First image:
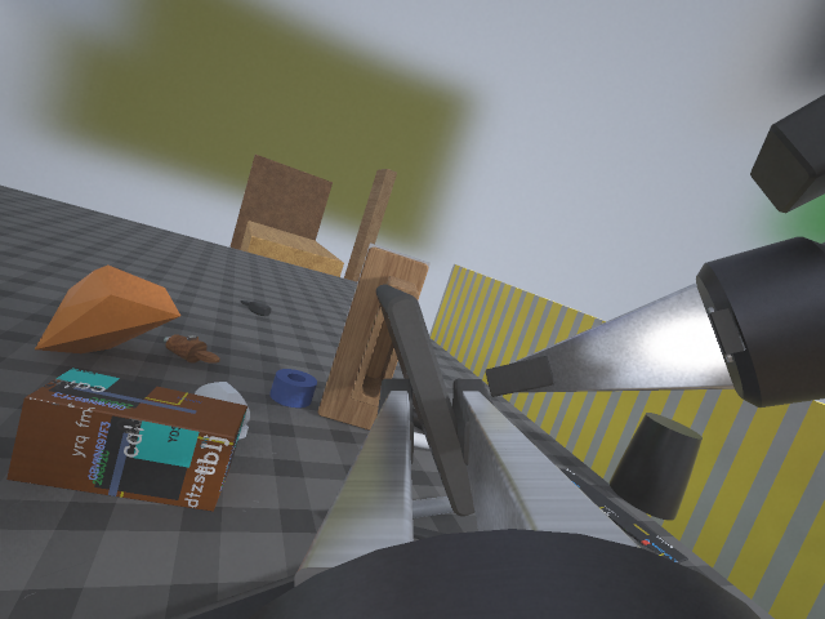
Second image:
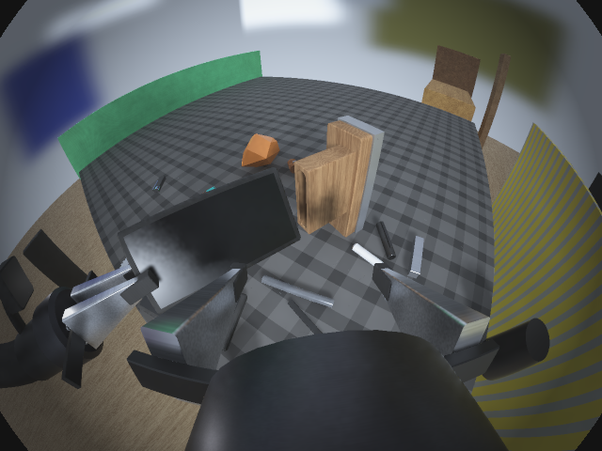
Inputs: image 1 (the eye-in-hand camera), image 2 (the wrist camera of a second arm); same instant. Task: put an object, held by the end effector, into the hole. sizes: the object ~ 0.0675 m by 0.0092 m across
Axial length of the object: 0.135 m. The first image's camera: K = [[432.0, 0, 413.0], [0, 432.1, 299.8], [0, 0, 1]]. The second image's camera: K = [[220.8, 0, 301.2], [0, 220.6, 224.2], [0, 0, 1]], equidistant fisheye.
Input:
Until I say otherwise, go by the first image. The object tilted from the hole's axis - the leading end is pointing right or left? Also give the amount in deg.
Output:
4° left

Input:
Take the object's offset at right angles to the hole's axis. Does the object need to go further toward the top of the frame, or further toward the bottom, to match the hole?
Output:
Further toward the bottom

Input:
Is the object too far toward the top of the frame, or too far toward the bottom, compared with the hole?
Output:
Too far toward the top

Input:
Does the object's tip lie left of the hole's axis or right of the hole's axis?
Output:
right

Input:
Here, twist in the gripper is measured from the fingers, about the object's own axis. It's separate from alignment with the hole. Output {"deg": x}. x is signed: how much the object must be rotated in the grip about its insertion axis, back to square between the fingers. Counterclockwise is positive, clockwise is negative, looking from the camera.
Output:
{"deg": -18}

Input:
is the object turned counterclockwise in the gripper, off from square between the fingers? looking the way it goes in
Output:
yes

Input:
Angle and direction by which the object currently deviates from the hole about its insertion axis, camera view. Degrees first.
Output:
36° counterclockwise

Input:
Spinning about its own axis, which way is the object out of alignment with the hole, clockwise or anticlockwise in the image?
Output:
It's out anticlockwise.

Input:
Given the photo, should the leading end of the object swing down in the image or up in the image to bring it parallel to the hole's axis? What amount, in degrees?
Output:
5° up

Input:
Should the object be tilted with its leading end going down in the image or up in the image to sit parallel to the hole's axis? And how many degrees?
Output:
5° up

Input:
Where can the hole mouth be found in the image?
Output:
[384, 347]

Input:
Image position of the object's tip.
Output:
[399, 338]

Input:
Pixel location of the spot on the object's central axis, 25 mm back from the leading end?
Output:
[402, 345]

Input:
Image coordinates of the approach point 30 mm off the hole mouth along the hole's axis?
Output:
[382, 360]

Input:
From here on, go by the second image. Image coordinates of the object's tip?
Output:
[287, 204]

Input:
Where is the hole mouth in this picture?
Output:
[302, 201]

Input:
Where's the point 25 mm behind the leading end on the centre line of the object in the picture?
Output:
[262, 215]

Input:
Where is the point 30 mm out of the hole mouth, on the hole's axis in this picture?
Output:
[275, 215]

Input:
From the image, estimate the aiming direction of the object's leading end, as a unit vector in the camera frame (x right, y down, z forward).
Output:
[0.78, -0.40, 0.47]

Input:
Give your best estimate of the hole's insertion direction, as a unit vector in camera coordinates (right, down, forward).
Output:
[0.81, -0.45, 0.37]

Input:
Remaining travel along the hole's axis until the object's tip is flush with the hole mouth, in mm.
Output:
19.5 mm

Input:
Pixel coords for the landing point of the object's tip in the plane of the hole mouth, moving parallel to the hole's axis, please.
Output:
[305, 194]

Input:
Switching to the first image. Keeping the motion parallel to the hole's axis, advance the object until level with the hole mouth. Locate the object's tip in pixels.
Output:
[399, 331]

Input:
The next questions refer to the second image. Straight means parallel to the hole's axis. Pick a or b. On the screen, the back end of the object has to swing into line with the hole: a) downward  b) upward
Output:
a

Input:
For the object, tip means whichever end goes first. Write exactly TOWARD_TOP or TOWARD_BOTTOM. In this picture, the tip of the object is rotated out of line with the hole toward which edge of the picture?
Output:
TOWARD_BOTTOM
